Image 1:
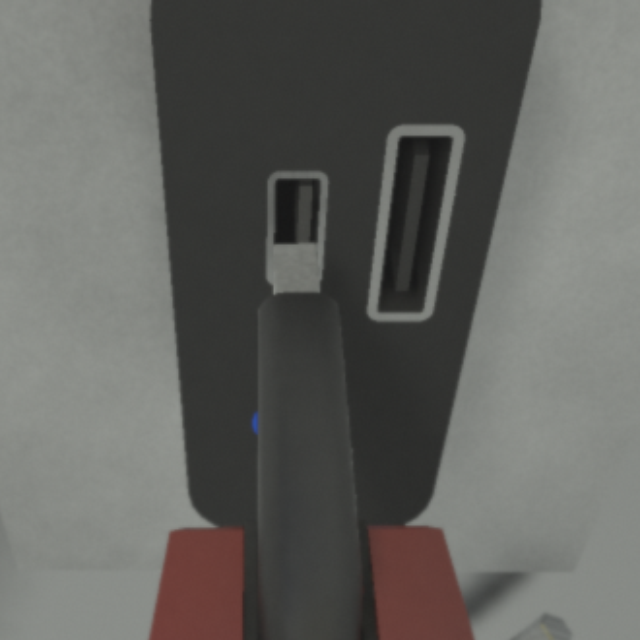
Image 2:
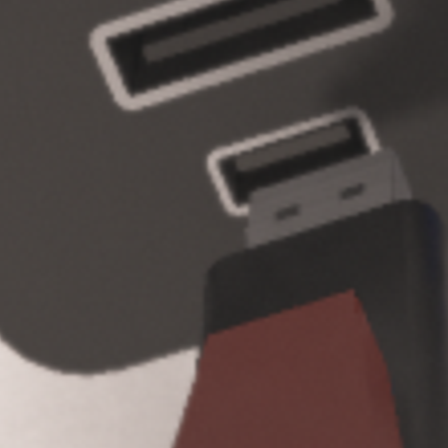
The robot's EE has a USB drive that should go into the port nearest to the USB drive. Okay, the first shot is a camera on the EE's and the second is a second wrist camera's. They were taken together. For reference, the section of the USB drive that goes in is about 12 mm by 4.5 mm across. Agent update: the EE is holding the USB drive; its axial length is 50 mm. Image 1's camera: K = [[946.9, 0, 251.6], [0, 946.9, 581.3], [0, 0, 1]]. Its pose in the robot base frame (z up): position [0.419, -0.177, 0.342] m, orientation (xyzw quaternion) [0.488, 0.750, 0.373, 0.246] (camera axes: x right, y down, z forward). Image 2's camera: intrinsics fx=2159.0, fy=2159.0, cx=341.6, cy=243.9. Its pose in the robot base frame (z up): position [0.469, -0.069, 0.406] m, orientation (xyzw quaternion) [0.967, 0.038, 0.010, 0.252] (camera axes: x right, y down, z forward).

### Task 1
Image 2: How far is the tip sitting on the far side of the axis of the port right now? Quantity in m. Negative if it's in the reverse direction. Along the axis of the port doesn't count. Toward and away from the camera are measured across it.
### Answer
-0.0008

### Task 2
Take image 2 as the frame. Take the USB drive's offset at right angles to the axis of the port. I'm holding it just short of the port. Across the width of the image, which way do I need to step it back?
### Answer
To the left.

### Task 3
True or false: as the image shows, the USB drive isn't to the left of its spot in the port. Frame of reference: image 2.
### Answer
True

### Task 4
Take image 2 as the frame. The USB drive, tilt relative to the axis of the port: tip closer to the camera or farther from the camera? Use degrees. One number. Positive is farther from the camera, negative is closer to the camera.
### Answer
0.2

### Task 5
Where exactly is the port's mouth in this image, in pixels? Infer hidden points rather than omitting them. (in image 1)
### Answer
[296, 231]

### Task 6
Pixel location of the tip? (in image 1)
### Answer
[294, 292]

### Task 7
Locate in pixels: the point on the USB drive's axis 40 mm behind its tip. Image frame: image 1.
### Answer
[305, 593]

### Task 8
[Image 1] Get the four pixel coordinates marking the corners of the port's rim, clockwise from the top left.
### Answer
[275, 177], [321, 178], [315, 279], [272, 279]

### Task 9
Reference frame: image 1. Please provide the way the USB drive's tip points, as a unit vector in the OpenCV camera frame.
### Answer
[0.00, -0.80, 0.60]

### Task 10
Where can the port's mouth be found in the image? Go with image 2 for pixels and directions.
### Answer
[295, 161]

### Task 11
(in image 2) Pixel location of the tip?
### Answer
[330, 192]

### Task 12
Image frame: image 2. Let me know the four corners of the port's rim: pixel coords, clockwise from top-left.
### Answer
[214, 159], [356, 114], [376, 164], [235, 208]

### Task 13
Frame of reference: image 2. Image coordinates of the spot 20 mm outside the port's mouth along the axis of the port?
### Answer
[290, 285]

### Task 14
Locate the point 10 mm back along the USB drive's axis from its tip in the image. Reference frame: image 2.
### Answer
[329, 254]

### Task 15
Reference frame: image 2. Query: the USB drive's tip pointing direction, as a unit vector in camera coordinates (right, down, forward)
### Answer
[0.00, -0.49, 0.87]

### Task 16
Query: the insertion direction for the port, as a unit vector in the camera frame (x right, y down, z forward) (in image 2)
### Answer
[0.00, -0.49, 0.87]

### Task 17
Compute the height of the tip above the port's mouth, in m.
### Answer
0.0067 m

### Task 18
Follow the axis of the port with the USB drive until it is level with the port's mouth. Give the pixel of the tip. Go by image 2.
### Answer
[330, 153]

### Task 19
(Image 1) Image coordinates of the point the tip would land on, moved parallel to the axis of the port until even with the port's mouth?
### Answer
[292, 255]

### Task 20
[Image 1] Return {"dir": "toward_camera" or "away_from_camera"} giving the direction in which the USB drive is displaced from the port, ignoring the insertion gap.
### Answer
{"dir": "away_from_camera"}
